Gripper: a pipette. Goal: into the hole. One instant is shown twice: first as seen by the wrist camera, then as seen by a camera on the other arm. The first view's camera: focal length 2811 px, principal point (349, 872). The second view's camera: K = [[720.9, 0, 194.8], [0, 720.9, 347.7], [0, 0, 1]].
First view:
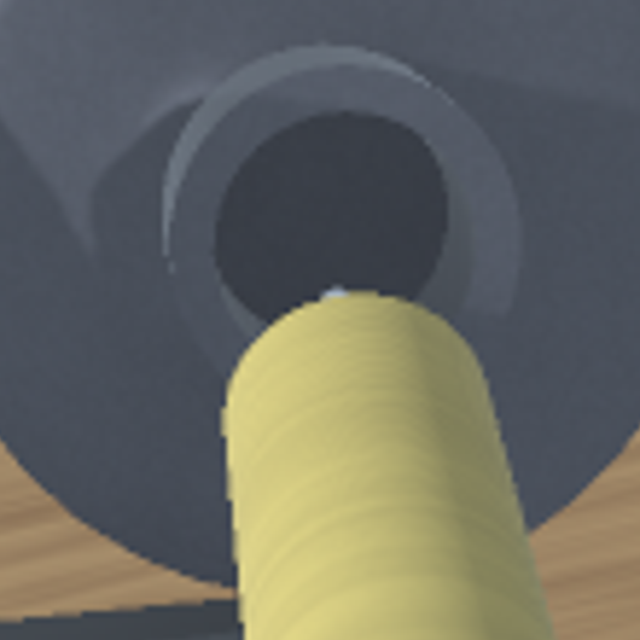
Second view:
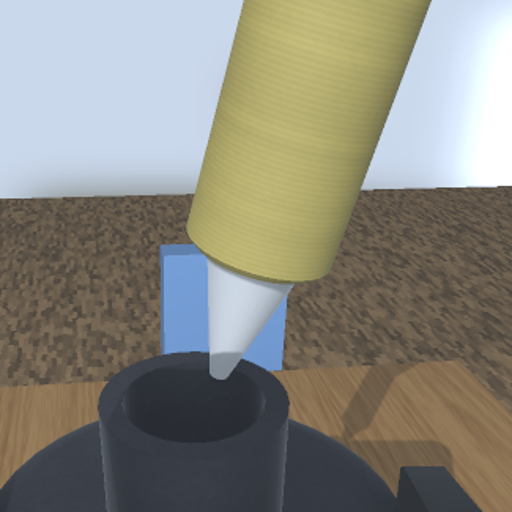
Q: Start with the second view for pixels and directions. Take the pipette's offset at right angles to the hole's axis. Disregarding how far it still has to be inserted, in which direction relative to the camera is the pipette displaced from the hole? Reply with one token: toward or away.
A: toward

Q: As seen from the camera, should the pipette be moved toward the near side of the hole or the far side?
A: far

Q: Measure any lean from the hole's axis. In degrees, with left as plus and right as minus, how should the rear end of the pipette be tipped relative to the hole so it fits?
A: +14°

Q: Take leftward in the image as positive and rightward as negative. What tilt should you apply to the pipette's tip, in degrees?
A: -14°

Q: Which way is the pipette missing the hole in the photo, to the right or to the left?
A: It's missing it to the right.

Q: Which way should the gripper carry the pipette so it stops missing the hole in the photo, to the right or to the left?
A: It should carry it to the left.
